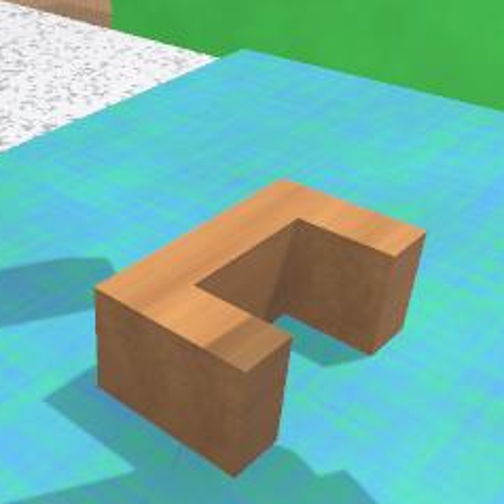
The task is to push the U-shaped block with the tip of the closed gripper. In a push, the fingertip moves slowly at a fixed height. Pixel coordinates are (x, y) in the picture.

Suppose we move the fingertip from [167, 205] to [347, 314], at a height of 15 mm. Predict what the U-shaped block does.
It slides, and turns clockwise by about 50° (seen from above).
